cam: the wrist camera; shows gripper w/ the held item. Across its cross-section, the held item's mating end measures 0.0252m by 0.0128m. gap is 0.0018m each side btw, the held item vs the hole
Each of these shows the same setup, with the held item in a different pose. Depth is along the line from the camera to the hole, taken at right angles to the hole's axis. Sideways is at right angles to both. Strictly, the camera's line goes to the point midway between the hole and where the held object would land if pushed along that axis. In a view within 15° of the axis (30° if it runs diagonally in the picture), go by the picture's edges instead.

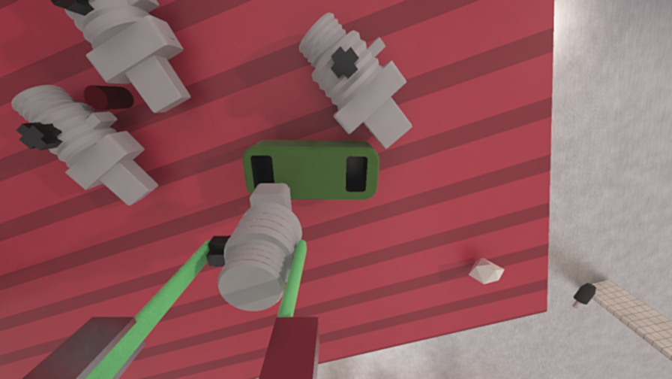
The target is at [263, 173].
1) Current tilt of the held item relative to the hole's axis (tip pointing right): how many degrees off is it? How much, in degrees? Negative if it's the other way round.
-2
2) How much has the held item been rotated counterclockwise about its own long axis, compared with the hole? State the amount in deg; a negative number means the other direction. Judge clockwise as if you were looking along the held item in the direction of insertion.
1
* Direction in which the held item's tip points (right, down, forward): [-0.04, -0.43, 0.90]

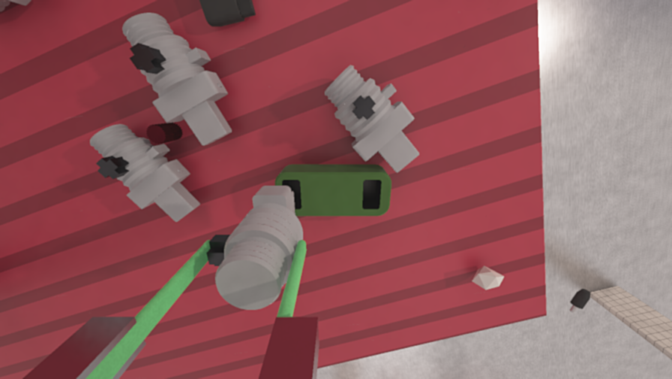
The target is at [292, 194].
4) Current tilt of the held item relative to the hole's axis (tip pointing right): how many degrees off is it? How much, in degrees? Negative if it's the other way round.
0
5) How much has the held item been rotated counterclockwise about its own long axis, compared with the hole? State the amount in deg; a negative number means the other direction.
0
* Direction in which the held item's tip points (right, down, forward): [0.00, -0.37, 0.93]

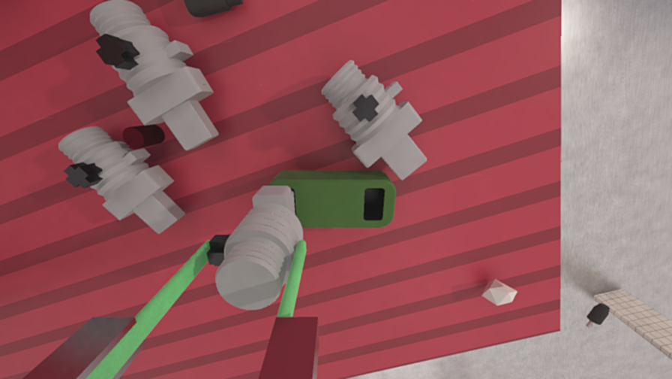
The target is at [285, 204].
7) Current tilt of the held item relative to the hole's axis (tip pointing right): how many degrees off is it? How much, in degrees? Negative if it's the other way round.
0
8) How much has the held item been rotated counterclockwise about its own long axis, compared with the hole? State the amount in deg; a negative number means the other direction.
0
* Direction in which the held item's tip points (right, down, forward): [0.00, -0.37, 0.93]

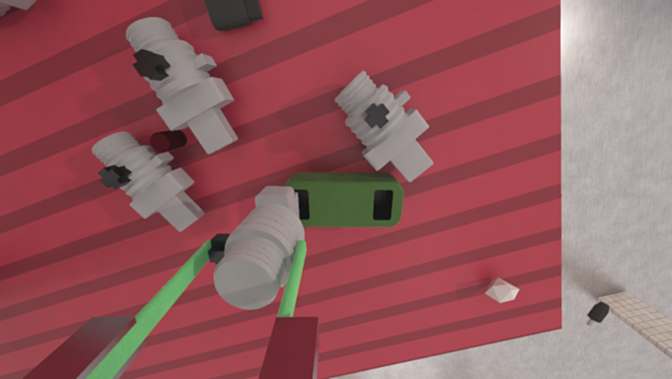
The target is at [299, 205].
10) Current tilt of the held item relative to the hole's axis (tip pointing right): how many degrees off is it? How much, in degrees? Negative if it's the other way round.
2
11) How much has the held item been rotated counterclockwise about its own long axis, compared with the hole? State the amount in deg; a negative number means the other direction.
0
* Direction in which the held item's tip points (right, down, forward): [0.05, -0.36, 0.93]

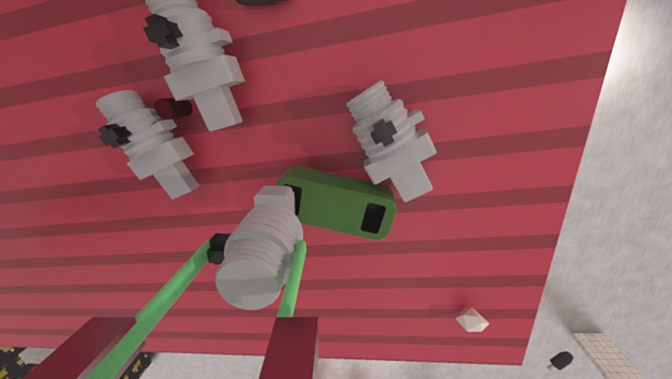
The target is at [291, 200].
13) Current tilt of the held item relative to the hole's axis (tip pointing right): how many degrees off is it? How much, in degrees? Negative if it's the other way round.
-3
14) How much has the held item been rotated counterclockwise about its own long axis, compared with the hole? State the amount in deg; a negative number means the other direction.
9
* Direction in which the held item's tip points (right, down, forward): [0.00, -0.37, 0.93]

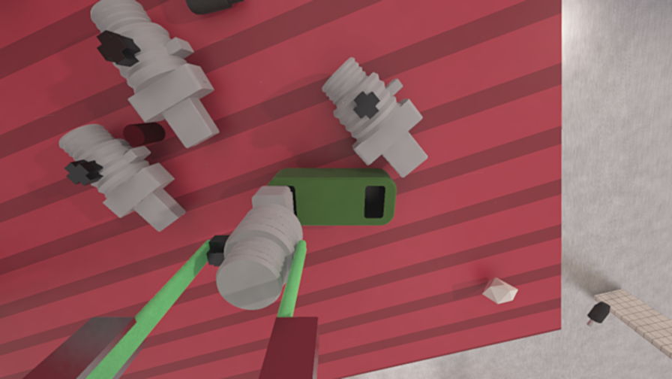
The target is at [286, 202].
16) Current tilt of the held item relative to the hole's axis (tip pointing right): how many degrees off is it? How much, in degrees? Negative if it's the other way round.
-1
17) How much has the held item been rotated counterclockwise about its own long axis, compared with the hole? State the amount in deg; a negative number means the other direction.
0
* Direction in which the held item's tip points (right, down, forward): [-0.02, -0.37, 0.93]

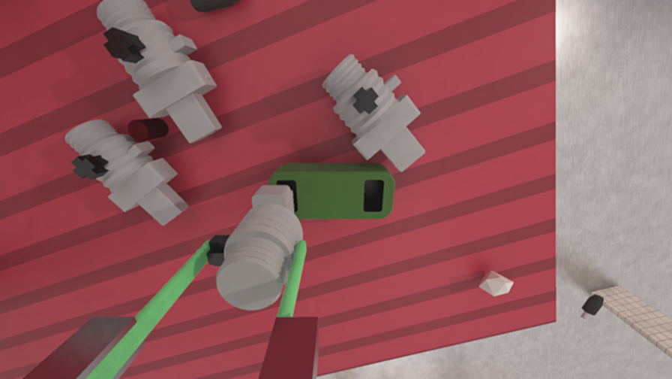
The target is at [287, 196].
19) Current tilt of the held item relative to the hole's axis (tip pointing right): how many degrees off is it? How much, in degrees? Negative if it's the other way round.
-1
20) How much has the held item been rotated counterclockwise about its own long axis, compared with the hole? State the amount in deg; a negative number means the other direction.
0
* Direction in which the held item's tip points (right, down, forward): [-0.01, -0.38, 0.92]

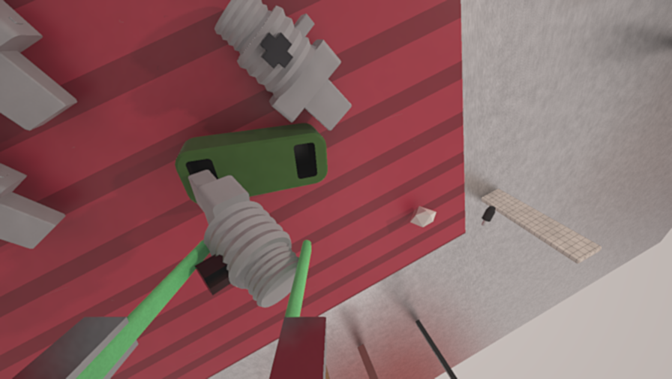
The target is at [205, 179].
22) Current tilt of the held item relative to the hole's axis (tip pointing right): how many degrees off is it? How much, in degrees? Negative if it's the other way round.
-31
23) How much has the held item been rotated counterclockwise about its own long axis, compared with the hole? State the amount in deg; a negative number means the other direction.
-4
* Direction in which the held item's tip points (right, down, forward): [-0.70, -0.59, 0.41]
